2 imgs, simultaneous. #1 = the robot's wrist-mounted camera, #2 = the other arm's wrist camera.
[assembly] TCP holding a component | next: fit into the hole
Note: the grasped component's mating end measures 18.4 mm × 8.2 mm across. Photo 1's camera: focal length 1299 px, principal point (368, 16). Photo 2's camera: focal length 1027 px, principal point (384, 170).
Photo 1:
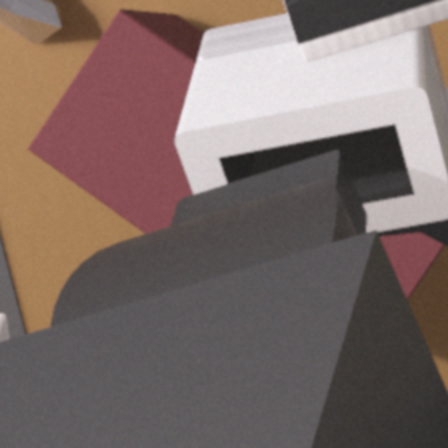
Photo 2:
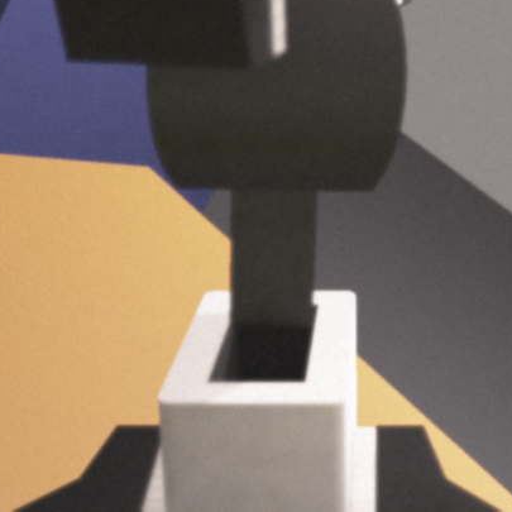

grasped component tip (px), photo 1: (273, 203)
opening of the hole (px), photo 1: (317, 176)
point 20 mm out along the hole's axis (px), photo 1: (305, 297)
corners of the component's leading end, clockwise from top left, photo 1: (183, 197), (336, 149), (362, 209), (212, 254)
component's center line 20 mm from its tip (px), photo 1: (252, 322)
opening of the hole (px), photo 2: (267, 339)
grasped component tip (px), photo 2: (269, 293)
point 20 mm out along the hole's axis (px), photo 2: (262, 150)
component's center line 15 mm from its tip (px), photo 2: (272, 157)
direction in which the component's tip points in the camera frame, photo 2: [-0.05, 0.97, 0.25]
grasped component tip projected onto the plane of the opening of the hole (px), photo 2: (270, 321)
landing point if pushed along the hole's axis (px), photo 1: (275, 186)
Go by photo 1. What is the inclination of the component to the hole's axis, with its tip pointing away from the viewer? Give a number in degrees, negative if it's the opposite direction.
3
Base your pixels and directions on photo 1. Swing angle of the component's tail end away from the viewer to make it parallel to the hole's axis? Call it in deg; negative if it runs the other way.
3
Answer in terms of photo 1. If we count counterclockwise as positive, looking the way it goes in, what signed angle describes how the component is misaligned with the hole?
7°
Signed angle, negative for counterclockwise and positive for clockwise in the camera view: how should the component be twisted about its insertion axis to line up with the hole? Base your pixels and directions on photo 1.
7°
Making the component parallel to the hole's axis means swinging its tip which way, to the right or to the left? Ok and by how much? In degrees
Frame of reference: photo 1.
1° left
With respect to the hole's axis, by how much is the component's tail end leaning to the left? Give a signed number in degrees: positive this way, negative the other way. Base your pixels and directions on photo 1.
1
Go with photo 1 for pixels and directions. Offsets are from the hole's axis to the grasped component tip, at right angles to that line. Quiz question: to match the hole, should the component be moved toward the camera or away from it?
Toward it
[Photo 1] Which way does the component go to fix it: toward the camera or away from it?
Toward the camera, 2 mm.
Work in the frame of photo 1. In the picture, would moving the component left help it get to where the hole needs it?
No
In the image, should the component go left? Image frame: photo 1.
No
